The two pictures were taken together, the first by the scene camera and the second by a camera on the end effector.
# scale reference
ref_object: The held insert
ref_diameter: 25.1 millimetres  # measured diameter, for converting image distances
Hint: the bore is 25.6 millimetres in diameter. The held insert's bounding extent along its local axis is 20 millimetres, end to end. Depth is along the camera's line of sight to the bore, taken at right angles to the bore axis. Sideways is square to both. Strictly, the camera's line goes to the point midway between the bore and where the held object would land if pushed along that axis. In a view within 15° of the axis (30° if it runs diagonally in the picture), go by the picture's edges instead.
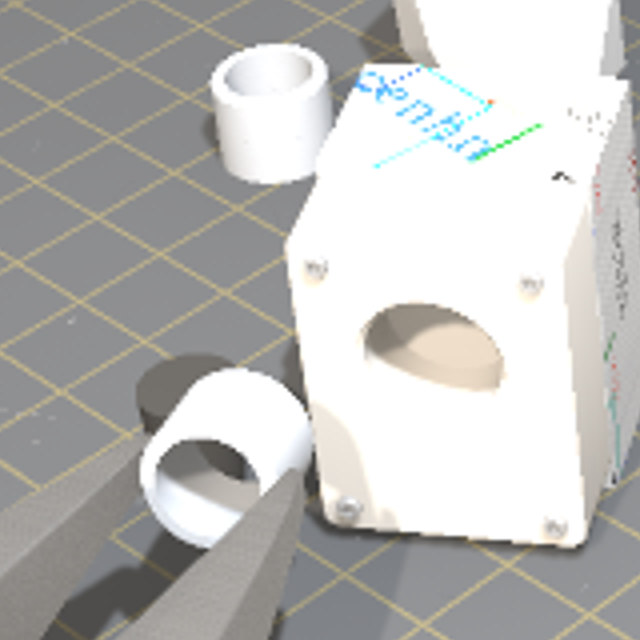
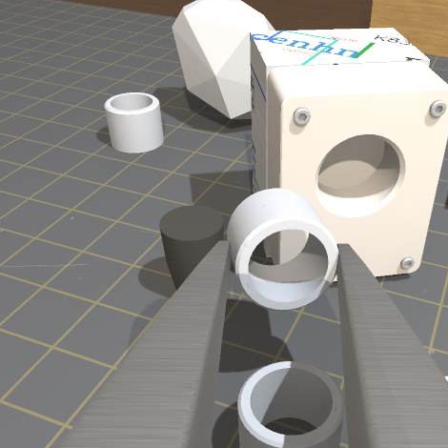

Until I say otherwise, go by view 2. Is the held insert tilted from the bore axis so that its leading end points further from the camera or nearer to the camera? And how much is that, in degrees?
Further, 11°
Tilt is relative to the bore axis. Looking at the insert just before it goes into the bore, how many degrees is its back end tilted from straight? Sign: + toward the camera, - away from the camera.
+11°
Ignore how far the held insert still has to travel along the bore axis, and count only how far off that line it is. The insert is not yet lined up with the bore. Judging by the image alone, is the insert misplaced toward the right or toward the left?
Toward the left
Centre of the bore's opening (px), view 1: (430,365)
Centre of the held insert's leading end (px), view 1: (245,434)
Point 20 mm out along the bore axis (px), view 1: (400,436)
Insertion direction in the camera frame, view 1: [0.19, -0.54, 0.82]
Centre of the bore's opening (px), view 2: (360,178)
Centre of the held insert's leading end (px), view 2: (274,233)
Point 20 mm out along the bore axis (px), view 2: (382,214)
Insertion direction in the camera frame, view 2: [-0.21, -0.61, 0.76]
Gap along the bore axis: 18 mm
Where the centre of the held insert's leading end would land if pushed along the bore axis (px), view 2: (263,197)
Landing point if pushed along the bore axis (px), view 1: (275,370)
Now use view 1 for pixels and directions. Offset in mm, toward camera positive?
-16 mm
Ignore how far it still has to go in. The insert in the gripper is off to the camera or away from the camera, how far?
Away from the camera, 16 mm.
